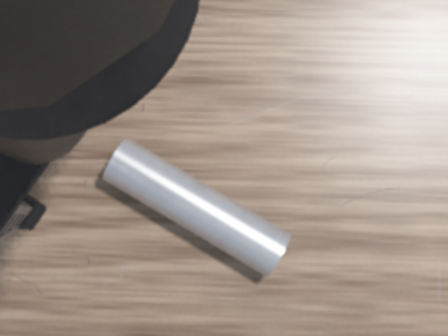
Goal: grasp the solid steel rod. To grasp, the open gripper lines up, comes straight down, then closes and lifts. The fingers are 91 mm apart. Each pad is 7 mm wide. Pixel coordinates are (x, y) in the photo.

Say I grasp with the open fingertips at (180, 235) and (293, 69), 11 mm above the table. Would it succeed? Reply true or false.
true
